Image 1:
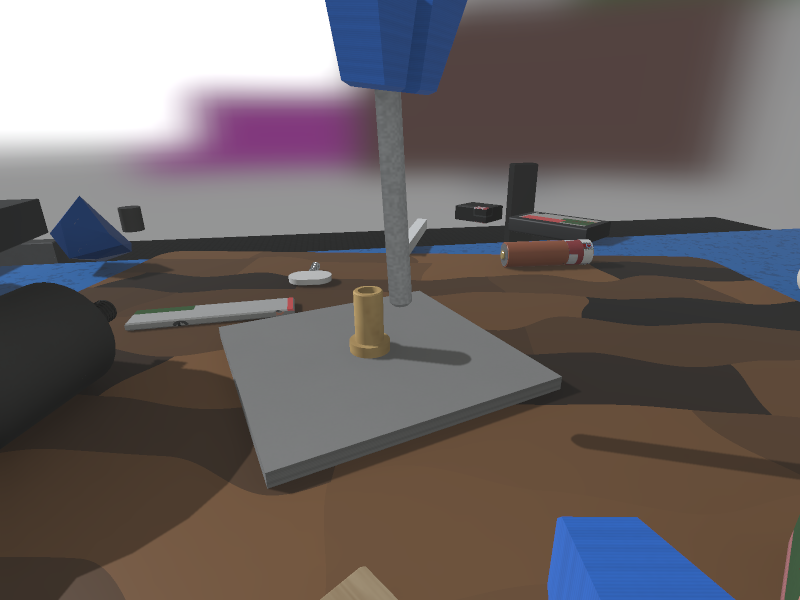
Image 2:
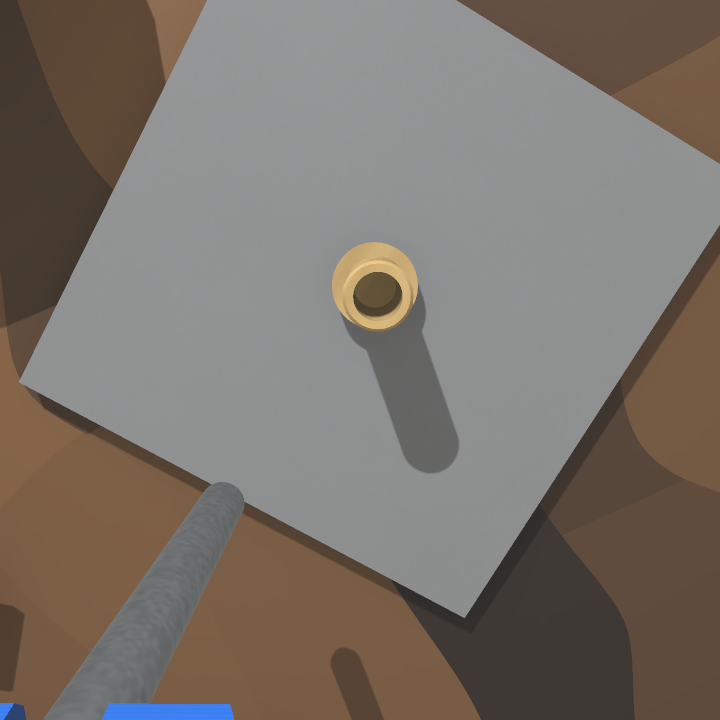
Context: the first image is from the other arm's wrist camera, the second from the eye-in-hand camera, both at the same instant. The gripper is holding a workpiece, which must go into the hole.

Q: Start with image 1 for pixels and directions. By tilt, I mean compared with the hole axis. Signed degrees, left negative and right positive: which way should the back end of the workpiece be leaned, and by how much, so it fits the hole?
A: +3°
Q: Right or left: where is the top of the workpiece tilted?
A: left
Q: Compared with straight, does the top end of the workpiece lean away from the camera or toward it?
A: away
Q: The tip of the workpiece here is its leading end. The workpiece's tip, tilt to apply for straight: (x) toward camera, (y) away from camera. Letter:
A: y
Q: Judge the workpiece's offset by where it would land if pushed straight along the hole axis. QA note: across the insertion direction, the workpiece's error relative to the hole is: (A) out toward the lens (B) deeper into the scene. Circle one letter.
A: A
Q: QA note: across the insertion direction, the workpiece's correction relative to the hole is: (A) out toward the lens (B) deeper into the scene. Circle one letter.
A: B
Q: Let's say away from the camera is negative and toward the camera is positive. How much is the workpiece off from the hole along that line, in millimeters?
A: +32 mm
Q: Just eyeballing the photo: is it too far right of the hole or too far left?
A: It's too far right.
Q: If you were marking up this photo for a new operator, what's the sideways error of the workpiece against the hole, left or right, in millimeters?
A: Right, 9 mm
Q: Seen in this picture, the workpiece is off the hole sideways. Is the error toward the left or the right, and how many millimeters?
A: Toward the right, 9 mm
